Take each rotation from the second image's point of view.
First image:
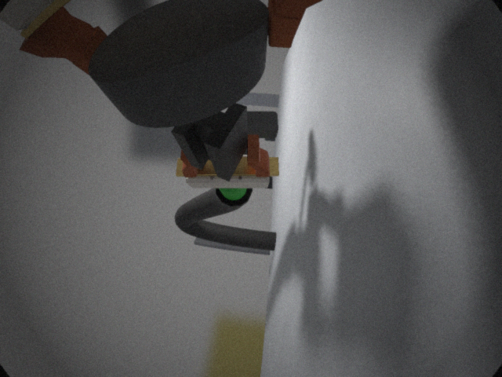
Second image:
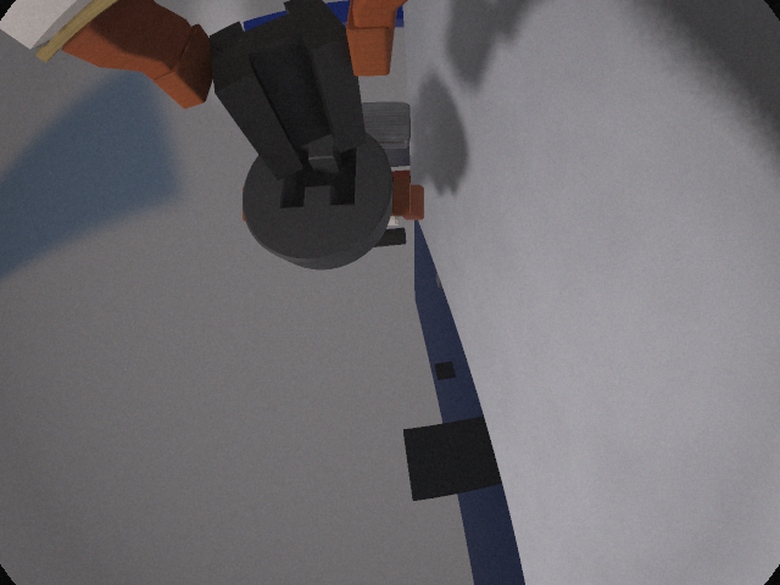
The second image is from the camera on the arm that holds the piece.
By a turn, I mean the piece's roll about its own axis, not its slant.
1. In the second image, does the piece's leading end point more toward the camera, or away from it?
away
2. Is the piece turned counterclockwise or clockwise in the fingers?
counterclockwise
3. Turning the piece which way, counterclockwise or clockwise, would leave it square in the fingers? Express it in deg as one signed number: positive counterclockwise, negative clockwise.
-24
